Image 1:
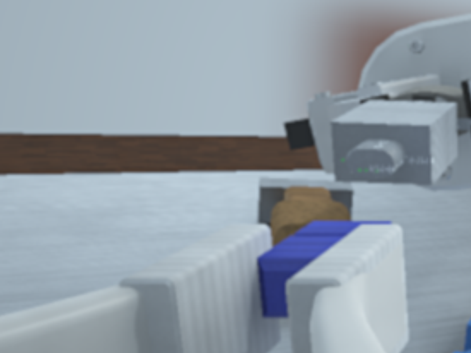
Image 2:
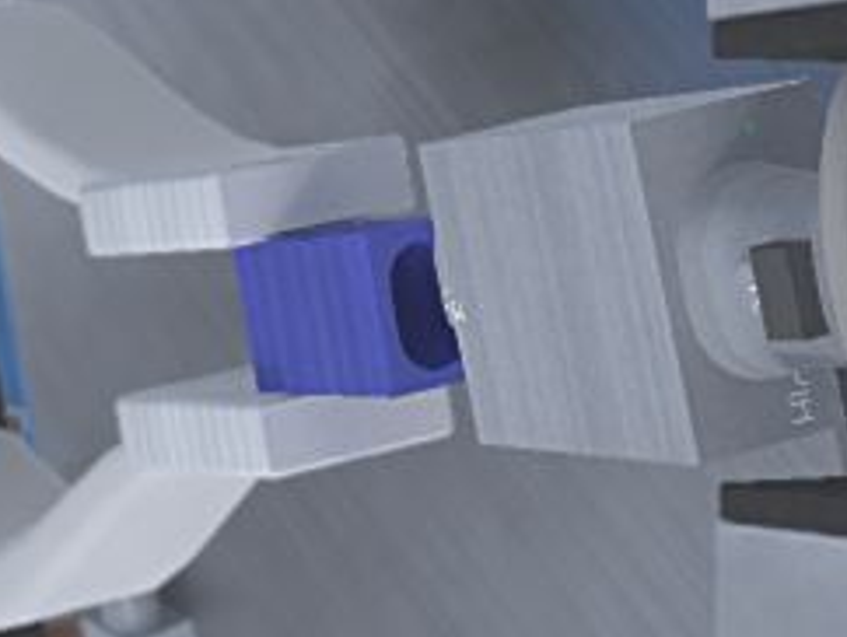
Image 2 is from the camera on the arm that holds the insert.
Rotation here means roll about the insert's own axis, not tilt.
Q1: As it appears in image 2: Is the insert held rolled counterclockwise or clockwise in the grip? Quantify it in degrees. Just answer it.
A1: 12° counterclockwise
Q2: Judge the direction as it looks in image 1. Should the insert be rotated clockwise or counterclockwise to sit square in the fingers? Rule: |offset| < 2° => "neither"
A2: Counterclockwise
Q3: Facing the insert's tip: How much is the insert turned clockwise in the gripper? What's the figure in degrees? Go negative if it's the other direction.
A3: 12
